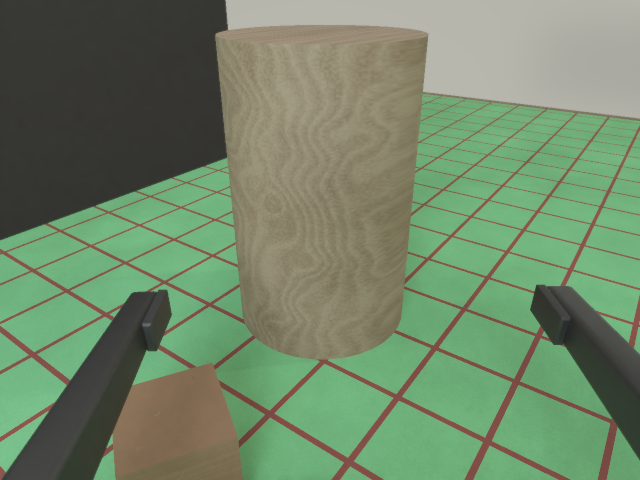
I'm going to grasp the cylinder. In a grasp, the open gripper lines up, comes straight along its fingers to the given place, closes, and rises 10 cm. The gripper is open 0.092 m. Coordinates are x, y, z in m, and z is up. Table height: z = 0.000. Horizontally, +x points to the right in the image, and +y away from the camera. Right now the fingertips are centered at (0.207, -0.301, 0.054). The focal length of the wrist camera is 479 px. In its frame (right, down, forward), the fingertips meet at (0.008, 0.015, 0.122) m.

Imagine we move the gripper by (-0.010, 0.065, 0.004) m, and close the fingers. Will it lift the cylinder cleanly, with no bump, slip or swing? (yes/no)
yes
